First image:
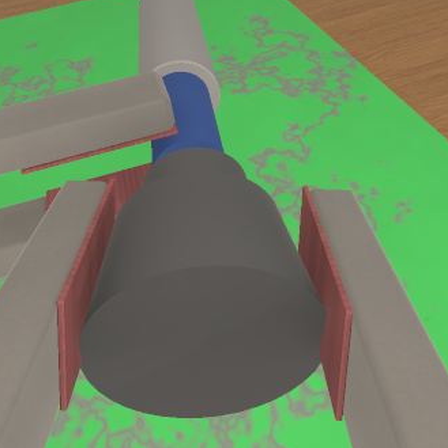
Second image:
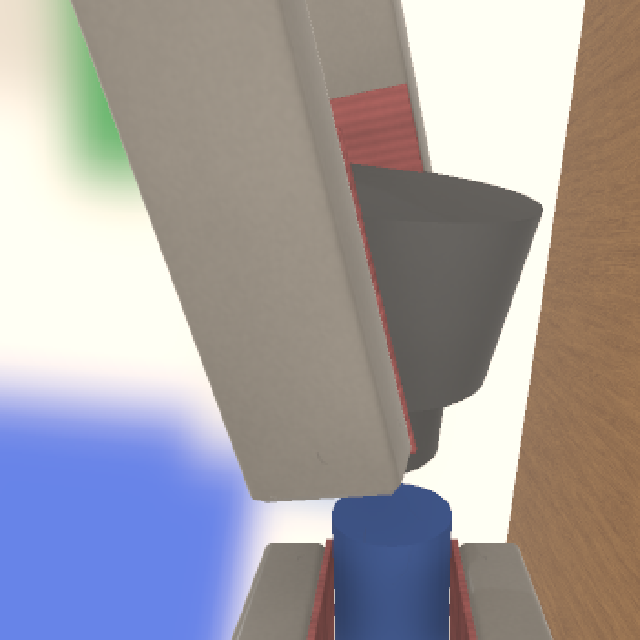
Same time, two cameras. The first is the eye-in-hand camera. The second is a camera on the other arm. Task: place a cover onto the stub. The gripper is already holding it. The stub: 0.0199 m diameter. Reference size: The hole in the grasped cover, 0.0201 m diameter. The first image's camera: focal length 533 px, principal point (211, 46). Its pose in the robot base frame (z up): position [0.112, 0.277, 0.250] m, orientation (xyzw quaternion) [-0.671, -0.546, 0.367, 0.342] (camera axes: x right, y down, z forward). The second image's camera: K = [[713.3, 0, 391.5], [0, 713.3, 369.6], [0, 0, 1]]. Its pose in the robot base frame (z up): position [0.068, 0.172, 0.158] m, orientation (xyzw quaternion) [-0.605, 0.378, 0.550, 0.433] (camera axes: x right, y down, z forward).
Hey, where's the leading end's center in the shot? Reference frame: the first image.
(194, 187)

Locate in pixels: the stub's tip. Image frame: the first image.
(190, 172)

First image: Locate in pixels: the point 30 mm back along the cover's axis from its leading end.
(203, 302)

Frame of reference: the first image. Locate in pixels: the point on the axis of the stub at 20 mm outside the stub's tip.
(197, 224)

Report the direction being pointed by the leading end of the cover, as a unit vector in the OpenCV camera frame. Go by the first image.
[-0.08, -0.49, 0.87]

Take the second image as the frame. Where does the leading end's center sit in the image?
(359, 436)

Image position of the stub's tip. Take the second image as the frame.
(391, 512)

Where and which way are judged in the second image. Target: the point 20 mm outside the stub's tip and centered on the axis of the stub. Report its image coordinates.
(391, 399)

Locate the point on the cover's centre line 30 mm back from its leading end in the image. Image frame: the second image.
(377, 252)

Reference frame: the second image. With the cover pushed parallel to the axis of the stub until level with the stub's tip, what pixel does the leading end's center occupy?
(361, 509)

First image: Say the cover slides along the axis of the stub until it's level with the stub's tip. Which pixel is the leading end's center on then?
(189, 155)

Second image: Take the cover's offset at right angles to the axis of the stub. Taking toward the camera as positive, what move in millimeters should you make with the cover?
0.9 mm

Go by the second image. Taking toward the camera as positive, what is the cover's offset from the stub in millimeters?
-0.9 mm

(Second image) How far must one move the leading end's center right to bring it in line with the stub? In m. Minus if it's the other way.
0.0051

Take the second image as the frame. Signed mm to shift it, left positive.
-5.1 mm

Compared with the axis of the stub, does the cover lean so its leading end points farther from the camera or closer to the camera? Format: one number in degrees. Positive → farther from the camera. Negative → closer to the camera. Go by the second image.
4

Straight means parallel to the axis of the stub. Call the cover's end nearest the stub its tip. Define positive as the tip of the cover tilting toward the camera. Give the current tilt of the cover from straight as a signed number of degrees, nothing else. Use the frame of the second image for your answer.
-4
